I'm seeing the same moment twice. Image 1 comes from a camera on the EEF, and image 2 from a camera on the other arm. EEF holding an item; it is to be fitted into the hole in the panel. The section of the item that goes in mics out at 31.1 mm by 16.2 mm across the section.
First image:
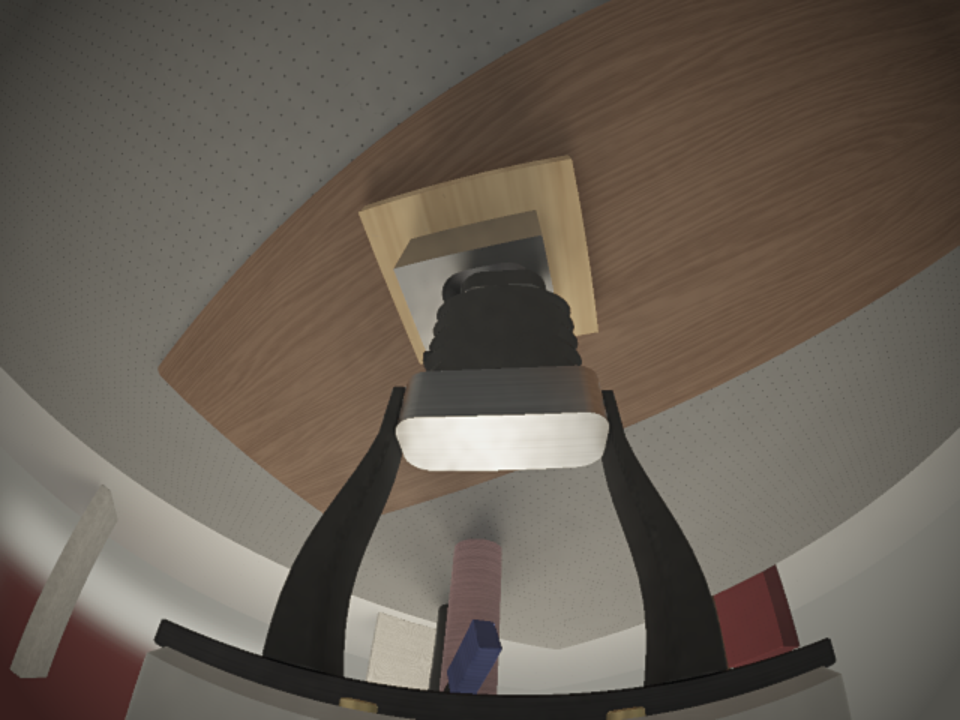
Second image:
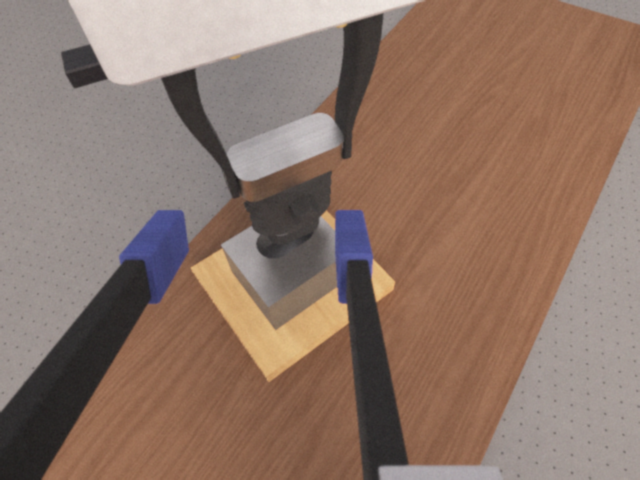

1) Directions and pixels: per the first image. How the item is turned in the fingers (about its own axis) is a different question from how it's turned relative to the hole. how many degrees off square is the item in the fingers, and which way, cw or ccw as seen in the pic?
4° ccw
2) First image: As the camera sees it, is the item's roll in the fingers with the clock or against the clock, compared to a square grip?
against the clock
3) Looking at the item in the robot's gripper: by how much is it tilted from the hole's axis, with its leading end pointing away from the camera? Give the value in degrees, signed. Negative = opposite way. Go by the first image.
-4
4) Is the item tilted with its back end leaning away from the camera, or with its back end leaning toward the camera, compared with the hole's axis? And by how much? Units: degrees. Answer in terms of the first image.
4 degrees away
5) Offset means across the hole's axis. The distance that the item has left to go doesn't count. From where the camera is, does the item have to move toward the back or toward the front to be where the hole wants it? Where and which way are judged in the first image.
back
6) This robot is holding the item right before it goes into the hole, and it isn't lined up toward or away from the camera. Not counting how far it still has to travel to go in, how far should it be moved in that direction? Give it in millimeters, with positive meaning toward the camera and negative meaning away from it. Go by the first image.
-2 mm
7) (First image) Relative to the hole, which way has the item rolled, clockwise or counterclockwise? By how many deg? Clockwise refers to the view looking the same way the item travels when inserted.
10 degrees clockwise
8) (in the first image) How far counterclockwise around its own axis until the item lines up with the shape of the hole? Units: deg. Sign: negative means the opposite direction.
+10
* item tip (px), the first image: (503, 288)
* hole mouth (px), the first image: (487, 291)
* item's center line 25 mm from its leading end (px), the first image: (503, 329)
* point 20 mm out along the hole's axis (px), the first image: (485, 318)
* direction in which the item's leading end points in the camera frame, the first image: [0.05, -0.66, 0.75]
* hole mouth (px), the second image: (285, 235)
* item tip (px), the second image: (293, 227)
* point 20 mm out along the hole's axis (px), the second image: (281, 215)
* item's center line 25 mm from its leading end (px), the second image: (291, 203)
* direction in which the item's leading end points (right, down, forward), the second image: [-0.01, 0.48, 0.88]
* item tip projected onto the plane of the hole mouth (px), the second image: (293, 229)
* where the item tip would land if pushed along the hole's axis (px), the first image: (503, 286)
